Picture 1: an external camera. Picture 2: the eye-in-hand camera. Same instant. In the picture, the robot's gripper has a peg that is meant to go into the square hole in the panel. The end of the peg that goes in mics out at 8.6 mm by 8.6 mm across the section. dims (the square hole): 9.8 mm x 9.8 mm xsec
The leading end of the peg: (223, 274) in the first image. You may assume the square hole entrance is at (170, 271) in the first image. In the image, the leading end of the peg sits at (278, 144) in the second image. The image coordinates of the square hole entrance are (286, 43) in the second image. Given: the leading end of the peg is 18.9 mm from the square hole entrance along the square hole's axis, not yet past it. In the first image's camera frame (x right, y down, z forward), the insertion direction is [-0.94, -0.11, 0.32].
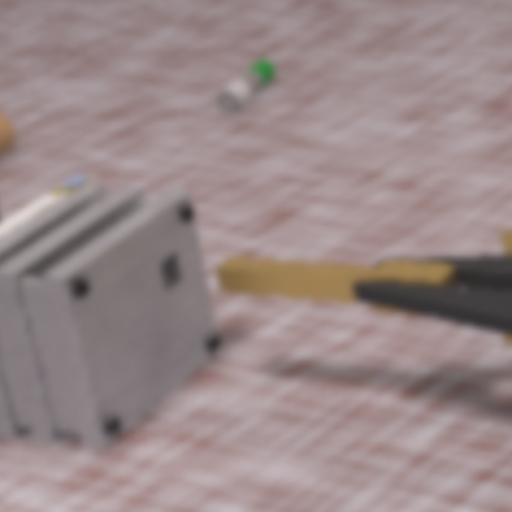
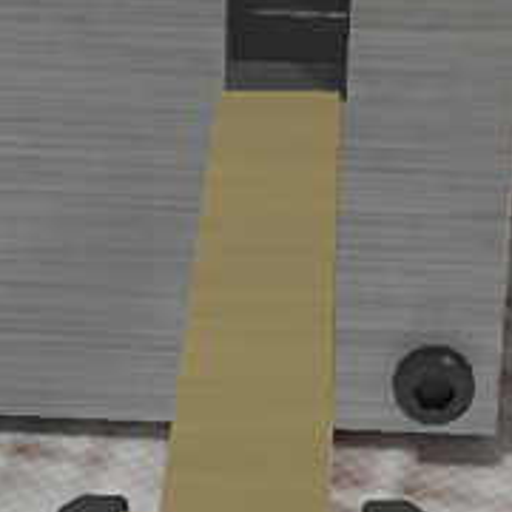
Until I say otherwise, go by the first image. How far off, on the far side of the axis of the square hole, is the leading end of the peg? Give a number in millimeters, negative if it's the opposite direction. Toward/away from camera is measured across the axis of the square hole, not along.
-0.2

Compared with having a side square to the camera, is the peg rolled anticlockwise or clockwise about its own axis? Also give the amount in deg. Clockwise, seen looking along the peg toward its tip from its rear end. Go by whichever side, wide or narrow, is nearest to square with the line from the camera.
Can't tell exactly from this view: probably between 6° clockwise and 59° anticlockwise. A closer look or another angle would help.

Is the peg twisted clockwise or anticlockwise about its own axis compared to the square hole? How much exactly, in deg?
anticlockwise, 2°
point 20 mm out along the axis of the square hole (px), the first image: (227, 276)
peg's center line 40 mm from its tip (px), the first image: (340, 283)
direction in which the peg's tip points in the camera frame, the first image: [-0.94, -0.11, 0.32]
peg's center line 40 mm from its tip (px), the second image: (253, 464)
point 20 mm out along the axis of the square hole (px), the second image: (277, 157)
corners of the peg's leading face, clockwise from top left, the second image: (217, 88), (339, 90), (338, 198), (218, 196)
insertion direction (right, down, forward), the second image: [0.02, -0.36, 0.93]
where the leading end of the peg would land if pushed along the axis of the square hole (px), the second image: (286, 37)
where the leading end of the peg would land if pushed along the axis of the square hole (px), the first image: (170, 270)
